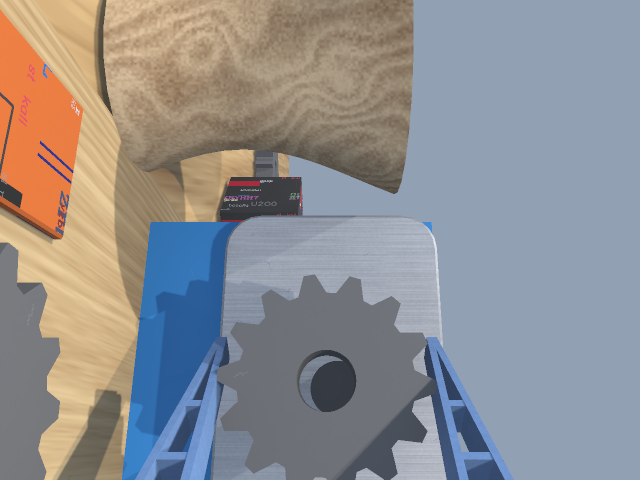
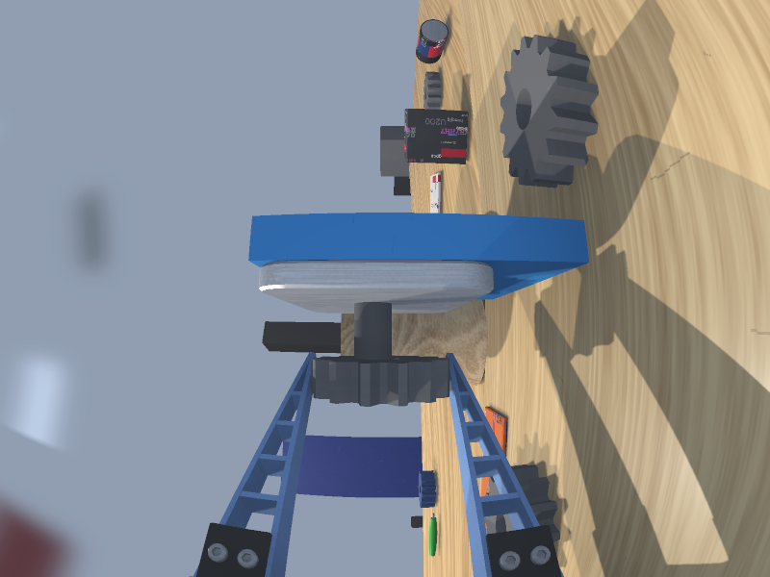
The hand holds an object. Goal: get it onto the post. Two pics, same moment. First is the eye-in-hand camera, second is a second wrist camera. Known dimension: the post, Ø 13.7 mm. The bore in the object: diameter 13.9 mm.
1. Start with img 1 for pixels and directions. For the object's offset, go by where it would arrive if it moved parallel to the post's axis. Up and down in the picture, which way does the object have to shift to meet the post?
Down

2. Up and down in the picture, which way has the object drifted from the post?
Up

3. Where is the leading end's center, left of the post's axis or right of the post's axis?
left

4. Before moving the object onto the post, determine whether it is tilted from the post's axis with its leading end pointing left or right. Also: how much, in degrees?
0.0°
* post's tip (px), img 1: (337, 388)
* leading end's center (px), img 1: (326, 383)
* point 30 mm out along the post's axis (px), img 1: (338, 381)
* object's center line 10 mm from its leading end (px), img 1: (326, 381)
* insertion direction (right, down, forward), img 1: [0.00, 0.31, 0.95]
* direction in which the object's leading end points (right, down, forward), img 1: [0.00, 0.31, 0.95]
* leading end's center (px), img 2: (380, 358)
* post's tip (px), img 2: (372, 358)
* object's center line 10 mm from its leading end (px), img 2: (380, 385)
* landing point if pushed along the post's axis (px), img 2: (380, 358)
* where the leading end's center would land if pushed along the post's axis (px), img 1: (326, 383)

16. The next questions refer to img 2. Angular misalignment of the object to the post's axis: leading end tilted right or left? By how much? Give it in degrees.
0.0°

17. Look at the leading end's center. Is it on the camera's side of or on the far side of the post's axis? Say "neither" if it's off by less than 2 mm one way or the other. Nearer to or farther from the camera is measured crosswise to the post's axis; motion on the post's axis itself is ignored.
neither

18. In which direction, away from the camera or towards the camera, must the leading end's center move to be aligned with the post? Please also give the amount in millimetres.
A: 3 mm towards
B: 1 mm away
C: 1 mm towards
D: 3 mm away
C
